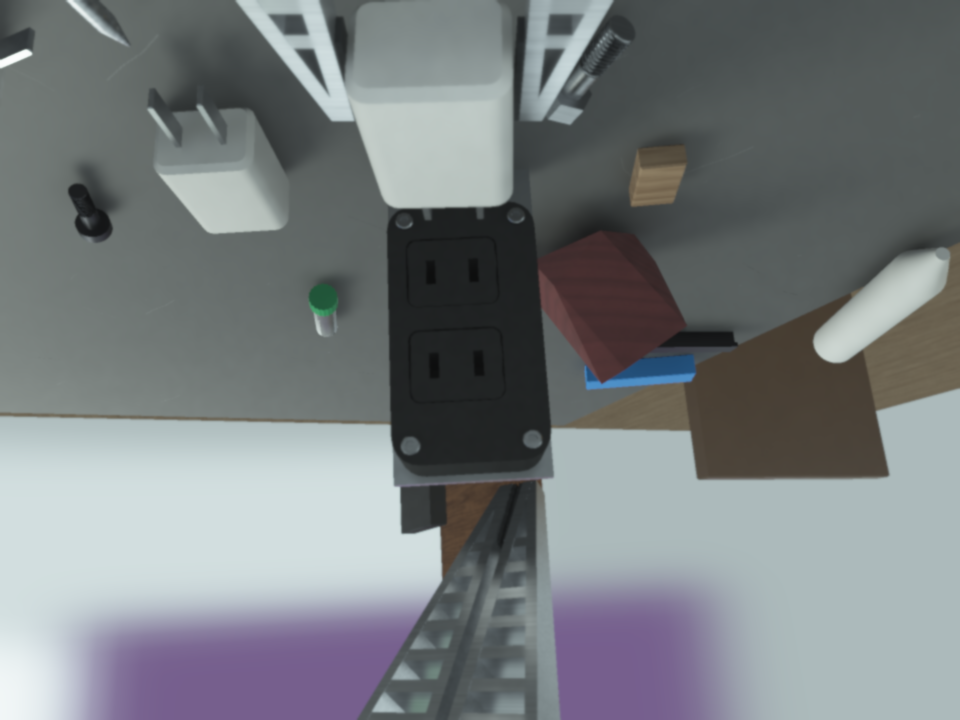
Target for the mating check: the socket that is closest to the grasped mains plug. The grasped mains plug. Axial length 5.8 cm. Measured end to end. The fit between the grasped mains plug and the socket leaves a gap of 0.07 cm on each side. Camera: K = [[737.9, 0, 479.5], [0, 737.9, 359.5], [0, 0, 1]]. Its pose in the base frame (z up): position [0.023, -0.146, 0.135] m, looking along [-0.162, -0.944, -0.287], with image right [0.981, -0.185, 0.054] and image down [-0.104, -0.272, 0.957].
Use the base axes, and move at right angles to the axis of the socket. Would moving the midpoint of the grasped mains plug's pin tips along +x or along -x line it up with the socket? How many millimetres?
2 mm -x

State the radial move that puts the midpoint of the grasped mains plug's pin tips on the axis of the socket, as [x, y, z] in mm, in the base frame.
[-2.0, 0.4, -0.8]

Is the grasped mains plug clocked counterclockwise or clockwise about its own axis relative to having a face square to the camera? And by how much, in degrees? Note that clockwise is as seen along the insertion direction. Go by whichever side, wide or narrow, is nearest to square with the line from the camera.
8.8° clockwise

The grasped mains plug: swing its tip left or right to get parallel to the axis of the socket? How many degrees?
2.5° left

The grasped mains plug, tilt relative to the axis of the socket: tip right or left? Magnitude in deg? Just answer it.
2.5° right

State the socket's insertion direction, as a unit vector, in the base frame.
[-0.18, -0.98, 0.00]

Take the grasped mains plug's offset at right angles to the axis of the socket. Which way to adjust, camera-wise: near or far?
Far.

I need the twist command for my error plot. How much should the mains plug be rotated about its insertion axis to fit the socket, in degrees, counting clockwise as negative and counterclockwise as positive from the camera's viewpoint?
3.1°

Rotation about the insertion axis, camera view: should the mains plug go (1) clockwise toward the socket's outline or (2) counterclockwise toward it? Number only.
2
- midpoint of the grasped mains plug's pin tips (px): (454, 208)
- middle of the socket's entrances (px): (452, 271)
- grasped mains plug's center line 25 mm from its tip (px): (445, 151)
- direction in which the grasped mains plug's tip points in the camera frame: [0.04, 0.28, 0.96]
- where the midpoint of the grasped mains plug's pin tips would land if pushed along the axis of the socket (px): (459, 273)
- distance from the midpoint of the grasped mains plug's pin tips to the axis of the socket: 2 mm
